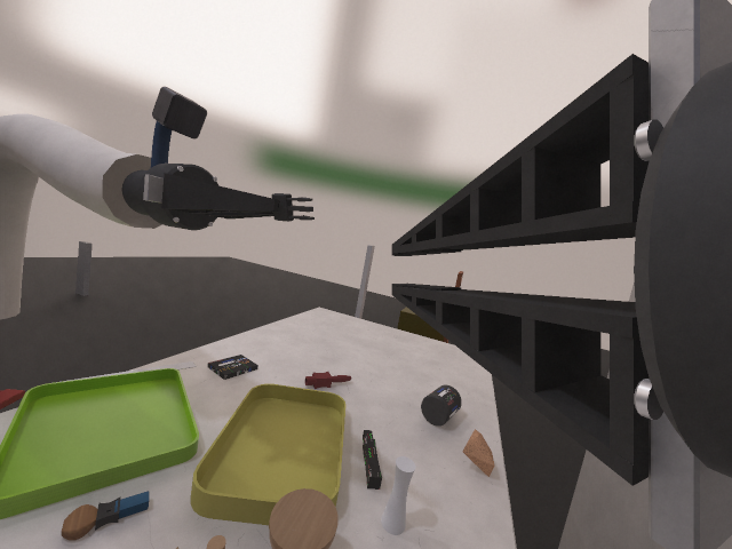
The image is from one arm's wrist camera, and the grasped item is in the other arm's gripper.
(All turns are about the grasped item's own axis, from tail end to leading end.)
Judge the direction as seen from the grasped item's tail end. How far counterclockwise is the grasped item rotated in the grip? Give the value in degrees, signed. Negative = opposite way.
-16.1

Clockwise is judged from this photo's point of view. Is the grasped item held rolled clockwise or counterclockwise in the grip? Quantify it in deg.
16.1° counterclockwise

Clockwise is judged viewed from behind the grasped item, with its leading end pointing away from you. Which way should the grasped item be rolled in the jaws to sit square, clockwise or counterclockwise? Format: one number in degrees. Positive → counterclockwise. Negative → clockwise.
16.1

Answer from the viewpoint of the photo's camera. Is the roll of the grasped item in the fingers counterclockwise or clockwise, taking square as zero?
counterclockwise
